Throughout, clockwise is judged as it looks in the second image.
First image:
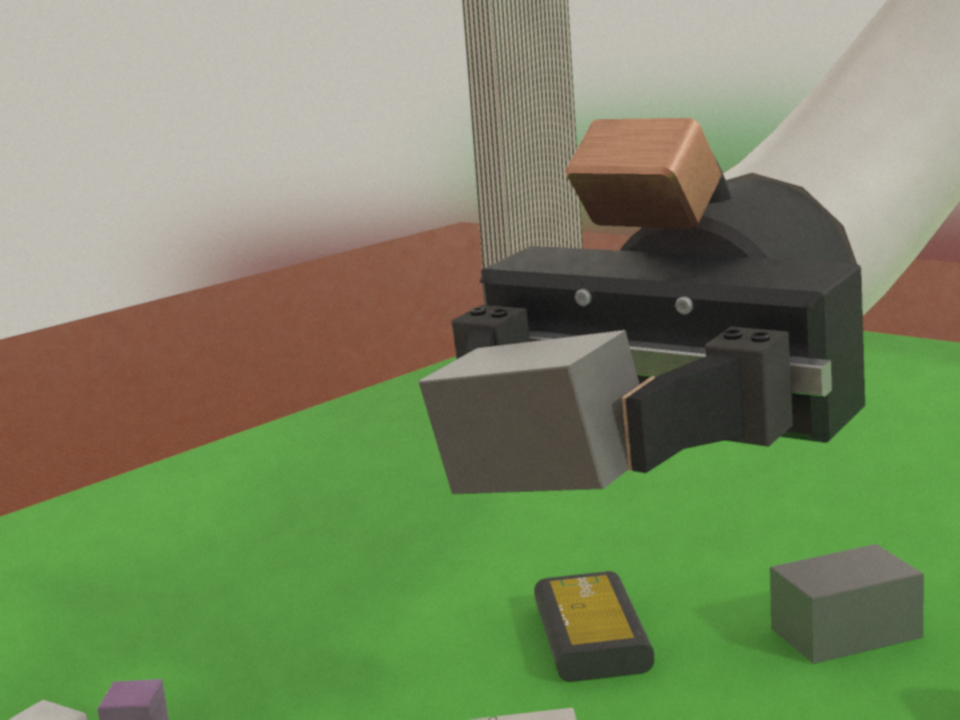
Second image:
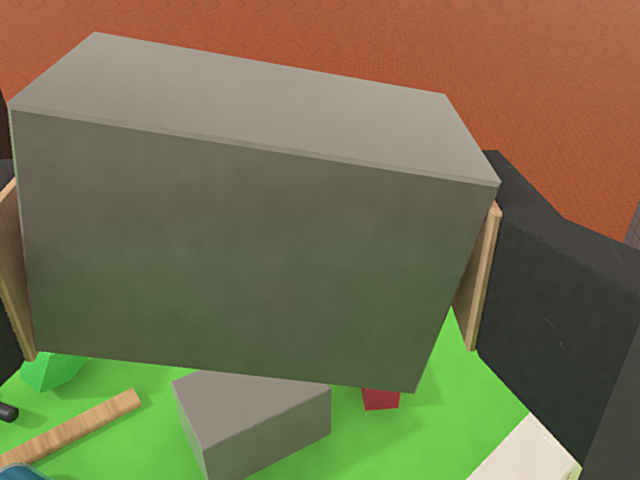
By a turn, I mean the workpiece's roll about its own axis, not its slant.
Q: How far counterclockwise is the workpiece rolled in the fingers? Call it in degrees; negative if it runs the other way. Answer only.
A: -11.1
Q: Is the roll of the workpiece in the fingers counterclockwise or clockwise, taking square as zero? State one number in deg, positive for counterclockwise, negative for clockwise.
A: -11.1
